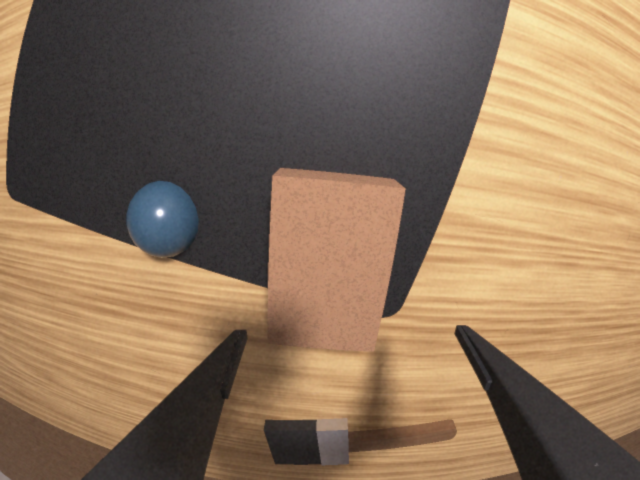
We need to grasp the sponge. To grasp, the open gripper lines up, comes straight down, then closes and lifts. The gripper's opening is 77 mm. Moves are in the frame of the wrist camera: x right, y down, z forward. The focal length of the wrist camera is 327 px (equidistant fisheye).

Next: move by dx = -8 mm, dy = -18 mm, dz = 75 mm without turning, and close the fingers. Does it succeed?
Yes
